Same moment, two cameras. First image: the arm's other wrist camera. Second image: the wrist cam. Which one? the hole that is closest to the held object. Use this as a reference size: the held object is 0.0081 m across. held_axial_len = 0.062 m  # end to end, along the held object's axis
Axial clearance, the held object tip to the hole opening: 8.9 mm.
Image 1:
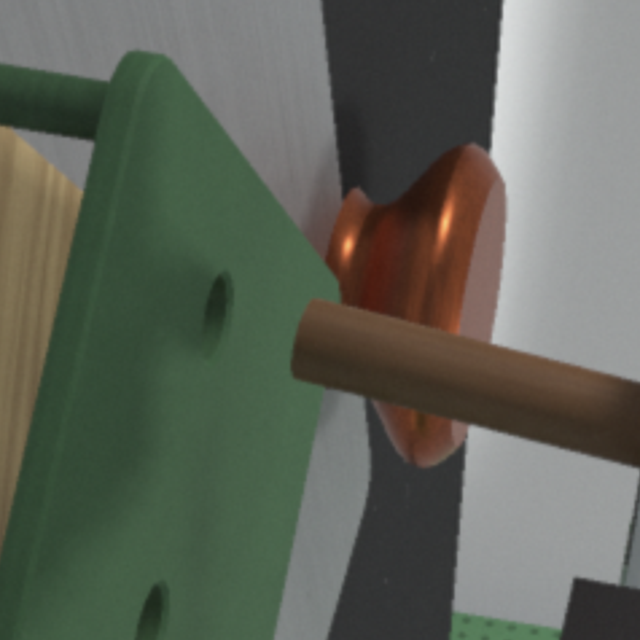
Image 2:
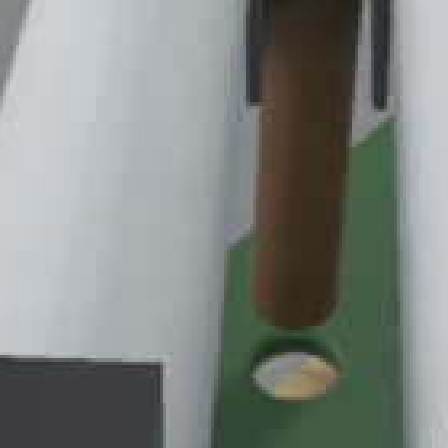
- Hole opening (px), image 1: [218, 318]
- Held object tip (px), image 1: [305, 338]
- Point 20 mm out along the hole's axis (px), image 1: [422, 353]
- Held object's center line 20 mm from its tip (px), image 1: [507, 391]
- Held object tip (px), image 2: [293, 298]
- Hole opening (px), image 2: [295, 362]
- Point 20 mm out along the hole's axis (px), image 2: [292, 194]
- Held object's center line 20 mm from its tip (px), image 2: [305, 131]
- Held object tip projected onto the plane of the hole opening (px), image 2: [294, 371]
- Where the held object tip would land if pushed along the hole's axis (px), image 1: [214, 323]
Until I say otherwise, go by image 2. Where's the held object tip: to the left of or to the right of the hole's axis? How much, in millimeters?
0.1 mm left
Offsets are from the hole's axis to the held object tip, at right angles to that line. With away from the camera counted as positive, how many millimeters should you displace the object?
1.2 mm
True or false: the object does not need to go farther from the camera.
False
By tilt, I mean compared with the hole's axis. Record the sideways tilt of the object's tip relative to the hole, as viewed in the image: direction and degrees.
Left, 4°
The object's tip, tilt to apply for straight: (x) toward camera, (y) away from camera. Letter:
x
